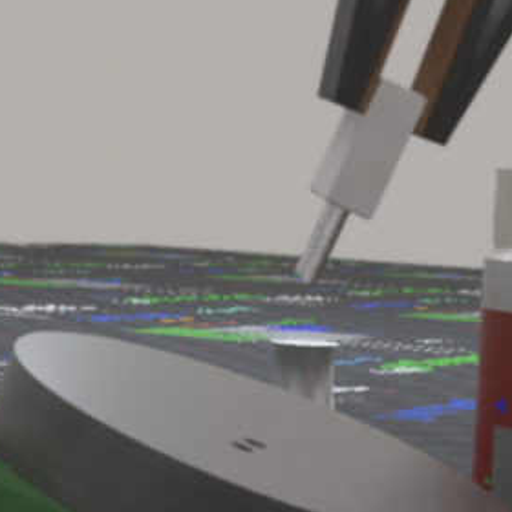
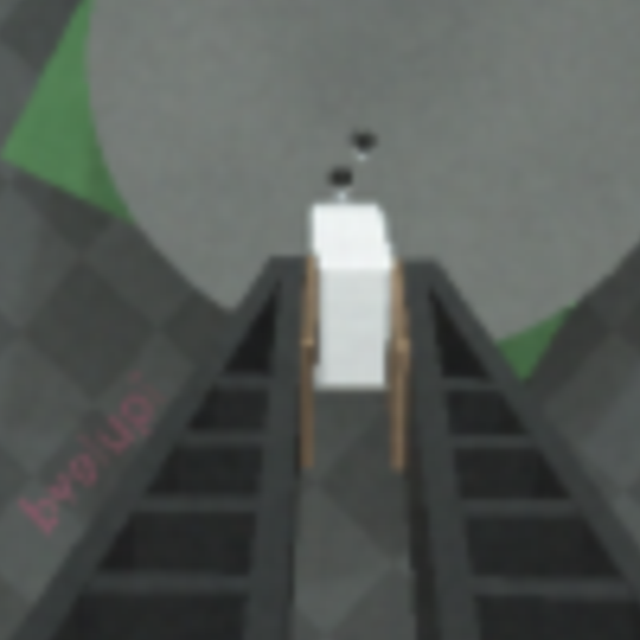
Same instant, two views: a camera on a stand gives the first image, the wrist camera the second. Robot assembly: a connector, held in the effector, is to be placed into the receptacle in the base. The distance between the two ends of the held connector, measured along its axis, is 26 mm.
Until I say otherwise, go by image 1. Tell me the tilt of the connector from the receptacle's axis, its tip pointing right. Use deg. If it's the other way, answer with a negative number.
-4
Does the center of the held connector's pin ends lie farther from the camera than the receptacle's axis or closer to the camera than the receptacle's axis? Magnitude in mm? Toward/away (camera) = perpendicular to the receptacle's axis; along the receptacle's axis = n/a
0.0 mm
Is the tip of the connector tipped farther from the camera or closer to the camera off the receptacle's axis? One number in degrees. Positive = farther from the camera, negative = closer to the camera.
-3
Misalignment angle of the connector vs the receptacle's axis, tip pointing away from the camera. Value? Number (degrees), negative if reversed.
-3
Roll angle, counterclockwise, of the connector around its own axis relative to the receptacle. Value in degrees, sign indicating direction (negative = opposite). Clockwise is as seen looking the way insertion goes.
27
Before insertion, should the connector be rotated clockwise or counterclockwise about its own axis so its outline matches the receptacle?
Clockwise
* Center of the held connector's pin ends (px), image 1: (305, 278)
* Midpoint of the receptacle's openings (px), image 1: (249, 445)
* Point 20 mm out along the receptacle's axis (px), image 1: (307, 291)
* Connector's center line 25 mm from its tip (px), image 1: (392, 90)
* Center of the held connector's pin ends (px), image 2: (339, 230)
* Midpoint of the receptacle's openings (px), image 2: (351, 161)
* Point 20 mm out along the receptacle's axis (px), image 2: (347, 226)
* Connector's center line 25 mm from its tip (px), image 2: (353, 324)
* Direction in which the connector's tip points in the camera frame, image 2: [-0.08, -0.21, 0.97]
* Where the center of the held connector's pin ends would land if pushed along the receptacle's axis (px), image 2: (344, 160)
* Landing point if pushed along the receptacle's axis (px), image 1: (242, 442)
